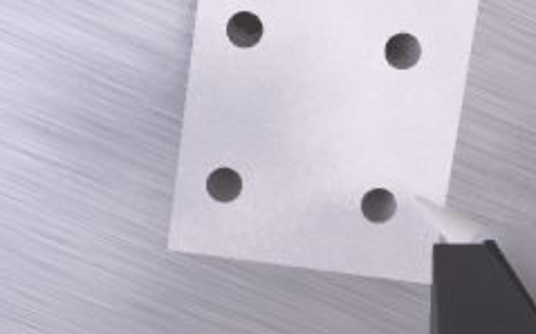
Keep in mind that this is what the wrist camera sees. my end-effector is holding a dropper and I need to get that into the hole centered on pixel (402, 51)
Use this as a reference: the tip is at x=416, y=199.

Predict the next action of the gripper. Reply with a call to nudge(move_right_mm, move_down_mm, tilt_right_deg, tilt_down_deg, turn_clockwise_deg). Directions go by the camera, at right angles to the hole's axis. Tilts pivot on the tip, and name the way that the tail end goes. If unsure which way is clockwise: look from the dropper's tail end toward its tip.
nudge(0.3, -24.8, -6, 2, 0)
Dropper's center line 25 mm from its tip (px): x=453, y=227
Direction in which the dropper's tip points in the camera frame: [-0.10, -0.13, 0.99]
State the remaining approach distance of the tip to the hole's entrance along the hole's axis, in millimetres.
Unclear from nearly end-on: roughly 15 to 38 mm. A side view would settle it.
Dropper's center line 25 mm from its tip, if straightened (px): x=437, y=232
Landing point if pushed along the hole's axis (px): x=398, y=170
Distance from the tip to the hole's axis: 24.8 mm
